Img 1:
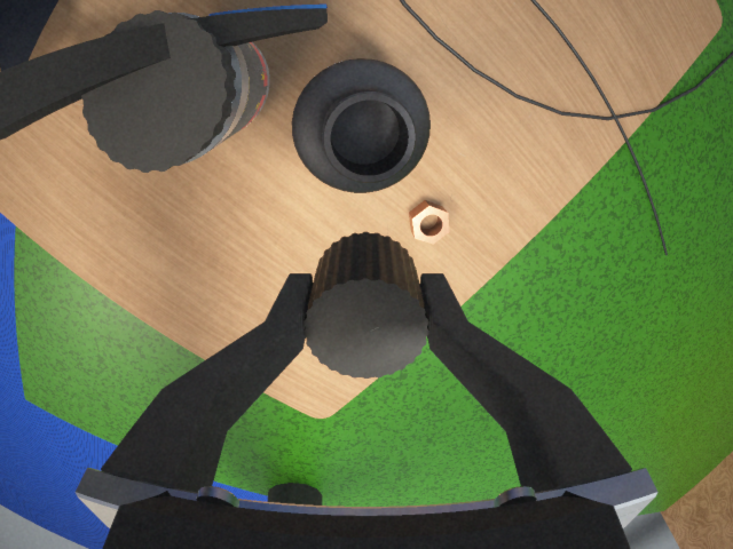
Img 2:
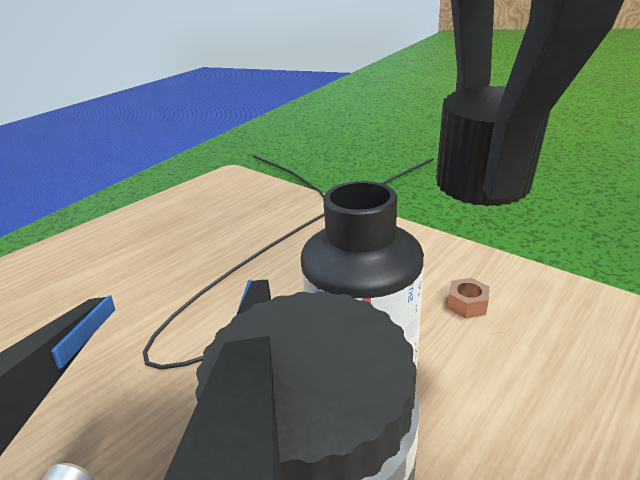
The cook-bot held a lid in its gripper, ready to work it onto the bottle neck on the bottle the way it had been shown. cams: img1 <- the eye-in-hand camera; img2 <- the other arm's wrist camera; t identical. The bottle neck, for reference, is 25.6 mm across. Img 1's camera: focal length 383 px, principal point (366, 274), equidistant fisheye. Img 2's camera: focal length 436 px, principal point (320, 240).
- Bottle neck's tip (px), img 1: (369, 138)
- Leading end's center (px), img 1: (366, 278)
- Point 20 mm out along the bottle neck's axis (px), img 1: (379, 152)
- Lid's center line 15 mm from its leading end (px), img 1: (366, 306)
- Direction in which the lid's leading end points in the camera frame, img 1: [0.00, -0.48, 0.88]
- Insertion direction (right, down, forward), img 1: [-0.10, -0.49, 0.87]
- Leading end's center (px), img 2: (482, 181)
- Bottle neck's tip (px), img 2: (359, 195)
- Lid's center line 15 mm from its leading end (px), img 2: (489, 140)
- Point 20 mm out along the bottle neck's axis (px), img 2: (358, 139)
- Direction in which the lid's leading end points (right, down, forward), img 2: [0.08, 0.79, 0.60]
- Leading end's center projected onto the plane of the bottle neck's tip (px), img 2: (481, 189)
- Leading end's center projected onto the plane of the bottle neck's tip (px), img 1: (365, 273)
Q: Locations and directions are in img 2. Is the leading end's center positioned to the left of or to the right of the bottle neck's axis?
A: Right
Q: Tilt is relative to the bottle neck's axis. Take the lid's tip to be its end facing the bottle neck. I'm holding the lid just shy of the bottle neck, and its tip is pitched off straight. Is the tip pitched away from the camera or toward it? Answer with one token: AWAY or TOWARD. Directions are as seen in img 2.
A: AWAY
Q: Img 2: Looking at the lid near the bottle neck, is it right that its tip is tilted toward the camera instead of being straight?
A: No
